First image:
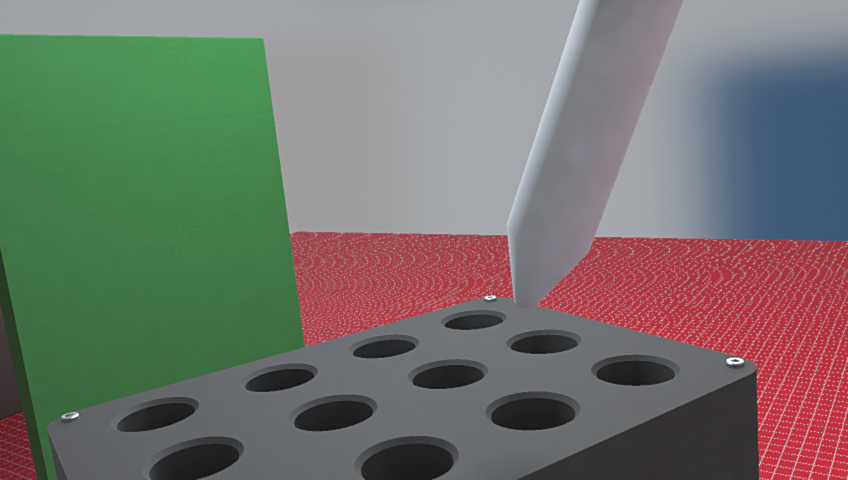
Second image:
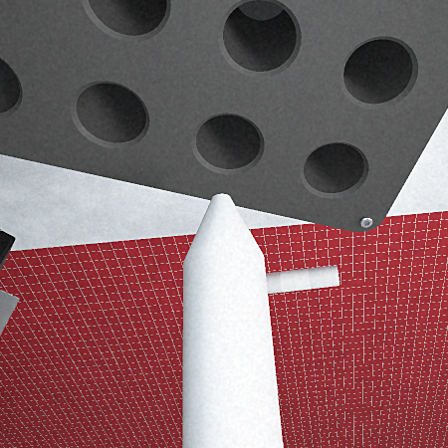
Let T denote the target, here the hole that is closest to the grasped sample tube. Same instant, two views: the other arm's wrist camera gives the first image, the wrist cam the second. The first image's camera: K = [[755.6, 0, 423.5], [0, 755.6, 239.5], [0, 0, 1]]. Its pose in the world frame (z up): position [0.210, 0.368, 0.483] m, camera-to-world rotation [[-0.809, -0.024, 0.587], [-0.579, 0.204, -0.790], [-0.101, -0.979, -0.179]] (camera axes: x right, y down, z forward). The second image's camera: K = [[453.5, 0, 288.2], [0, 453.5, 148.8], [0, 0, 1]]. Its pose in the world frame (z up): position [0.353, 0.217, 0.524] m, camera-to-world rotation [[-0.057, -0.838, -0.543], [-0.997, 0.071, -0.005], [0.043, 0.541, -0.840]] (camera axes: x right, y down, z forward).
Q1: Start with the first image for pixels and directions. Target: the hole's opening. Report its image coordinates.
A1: [532, 409]
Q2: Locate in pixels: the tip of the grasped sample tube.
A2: [524, 304]
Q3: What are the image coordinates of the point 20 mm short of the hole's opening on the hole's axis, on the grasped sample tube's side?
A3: [525, 320]
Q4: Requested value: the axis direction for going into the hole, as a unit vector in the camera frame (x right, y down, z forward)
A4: [0.10, 0.98, 0.18]
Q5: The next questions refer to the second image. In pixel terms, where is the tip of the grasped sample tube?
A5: [221, 198]
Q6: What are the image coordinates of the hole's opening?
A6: [228, 145]
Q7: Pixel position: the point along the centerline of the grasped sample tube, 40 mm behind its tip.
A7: [230, 385]
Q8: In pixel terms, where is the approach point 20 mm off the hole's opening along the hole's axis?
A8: [222, 189]
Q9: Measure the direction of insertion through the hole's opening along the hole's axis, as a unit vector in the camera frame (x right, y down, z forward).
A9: [-0.04, -0.54, 0.84]
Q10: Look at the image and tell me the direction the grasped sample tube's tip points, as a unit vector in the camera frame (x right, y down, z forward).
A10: [-0.13, -0.82, 0.56]
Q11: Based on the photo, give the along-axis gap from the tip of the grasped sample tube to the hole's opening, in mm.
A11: 24 mm
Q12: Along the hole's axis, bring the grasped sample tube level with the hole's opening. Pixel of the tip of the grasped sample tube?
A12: [228, 145]
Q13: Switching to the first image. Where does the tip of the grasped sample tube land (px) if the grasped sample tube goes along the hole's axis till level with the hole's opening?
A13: [532, 409]
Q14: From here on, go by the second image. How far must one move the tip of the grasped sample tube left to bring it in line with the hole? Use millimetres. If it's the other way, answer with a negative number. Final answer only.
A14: 0
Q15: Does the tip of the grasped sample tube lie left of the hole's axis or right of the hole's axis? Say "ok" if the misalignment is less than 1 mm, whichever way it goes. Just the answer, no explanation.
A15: ok
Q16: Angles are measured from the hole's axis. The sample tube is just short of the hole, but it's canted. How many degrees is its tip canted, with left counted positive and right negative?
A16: +9°
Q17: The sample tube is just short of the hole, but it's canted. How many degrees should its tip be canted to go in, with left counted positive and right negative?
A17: -9°
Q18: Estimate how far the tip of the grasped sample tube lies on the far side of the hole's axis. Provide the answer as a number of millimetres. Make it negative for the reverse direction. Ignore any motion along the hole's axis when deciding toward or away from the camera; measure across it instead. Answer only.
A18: 0
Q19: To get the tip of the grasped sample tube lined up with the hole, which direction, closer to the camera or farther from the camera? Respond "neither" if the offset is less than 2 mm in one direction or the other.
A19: neither
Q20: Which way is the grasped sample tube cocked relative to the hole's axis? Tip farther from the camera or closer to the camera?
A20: closer
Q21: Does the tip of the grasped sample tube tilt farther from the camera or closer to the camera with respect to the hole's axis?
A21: closer
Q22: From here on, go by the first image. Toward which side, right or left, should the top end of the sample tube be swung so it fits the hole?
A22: left
